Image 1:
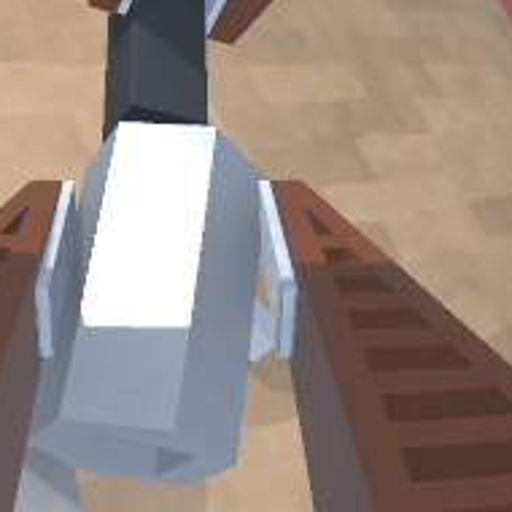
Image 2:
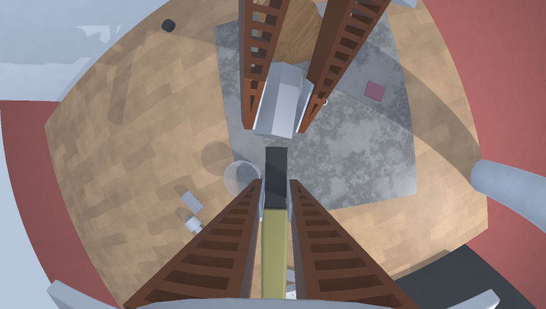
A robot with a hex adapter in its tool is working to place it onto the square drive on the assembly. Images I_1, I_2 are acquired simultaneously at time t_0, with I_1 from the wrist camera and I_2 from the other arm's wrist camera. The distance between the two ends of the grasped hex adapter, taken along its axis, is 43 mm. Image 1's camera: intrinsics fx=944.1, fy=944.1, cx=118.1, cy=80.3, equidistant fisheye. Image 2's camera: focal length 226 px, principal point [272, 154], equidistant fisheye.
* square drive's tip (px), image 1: [154, 135]
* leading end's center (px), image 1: [175, 170]
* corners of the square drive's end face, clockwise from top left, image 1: [130, 104], [210, 123], [175, 163], [100, 146]
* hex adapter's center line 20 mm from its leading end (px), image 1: [156, 291]
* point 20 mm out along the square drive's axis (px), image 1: [152, 256]
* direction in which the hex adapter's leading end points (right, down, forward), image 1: [0.16, -0.77, 0.62]
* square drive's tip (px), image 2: [276, 147]
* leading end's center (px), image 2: [271, 136]
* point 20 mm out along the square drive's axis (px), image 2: [277, 115]
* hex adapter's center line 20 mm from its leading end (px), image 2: [277, 105]
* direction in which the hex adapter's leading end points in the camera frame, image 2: [-0.16, 0.99, -0.01]
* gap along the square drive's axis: 6.2 mm
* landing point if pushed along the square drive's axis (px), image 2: [271, 147]
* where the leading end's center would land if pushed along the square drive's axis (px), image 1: [175, 135]

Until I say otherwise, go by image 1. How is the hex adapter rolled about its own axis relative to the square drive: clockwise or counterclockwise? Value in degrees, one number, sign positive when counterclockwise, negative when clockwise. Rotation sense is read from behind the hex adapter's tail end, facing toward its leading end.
-1

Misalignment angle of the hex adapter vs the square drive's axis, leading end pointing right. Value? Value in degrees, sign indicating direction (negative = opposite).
7

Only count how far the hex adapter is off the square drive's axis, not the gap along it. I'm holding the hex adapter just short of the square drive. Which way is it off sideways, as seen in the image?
Right.

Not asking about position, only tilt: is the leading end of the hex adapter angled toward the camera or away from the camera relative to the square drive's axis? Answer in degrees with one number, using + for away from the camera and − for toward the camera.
4

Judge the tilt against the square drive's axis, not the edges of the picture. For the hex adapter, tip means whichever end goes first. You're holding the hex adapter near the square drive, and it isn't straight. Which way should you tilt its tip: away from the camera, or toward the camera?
toward
